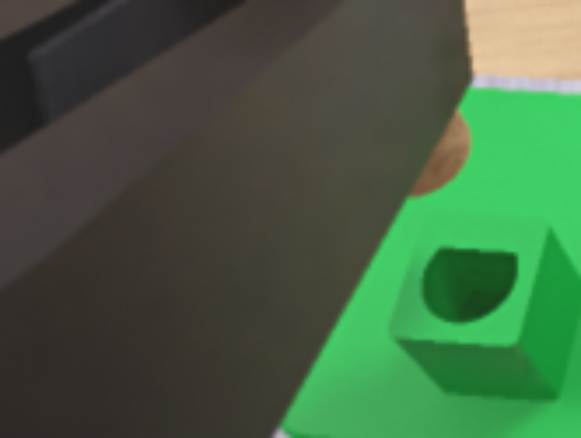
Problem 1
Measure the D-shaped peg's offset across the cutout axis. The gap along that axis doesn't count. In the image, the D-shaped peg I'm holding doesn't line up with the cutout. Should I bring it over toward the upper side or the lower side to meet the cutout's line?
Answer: lower

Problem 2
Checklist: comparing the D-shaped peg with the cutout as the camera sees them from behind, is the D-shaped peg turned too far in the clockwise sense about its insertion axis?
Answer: No

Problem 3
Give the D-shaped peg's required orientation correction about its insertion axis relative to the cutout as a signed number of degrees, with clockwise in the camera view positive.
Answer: 5°

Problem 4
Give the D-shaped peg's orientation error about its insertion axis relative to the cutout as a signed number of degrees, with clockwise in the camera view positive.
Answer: -5°
